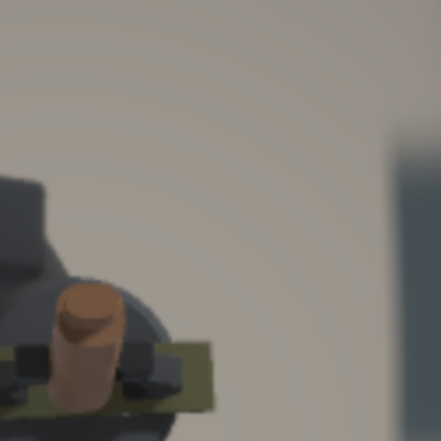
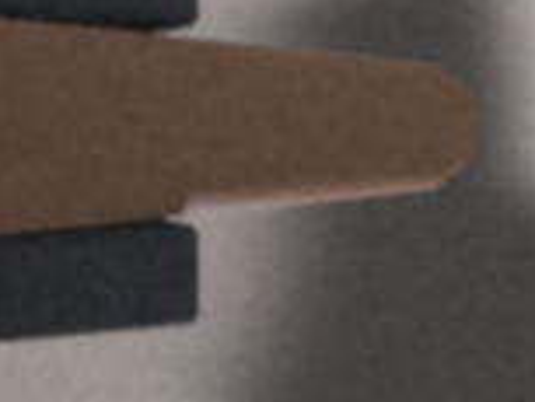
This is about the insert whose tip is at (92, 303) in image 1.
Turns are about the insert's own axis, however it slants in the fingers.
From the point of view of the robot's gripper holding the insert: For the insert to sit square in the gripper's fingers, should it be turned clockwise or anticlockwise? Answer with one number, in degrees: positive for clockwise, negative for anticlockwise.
-2

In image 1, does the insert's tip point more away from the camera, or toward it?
toward

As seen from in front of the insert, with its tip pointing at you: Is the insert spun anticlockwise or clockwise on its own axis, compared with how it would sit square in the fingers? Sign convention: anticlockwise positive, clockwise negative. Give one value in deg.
2

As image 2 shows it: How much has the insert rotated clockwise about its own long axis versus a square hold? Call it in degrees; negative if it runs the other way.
2

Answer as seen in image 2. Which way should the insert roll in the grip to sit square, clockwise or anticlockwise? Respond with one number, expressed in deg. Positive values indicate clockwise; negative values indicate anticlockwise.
-2
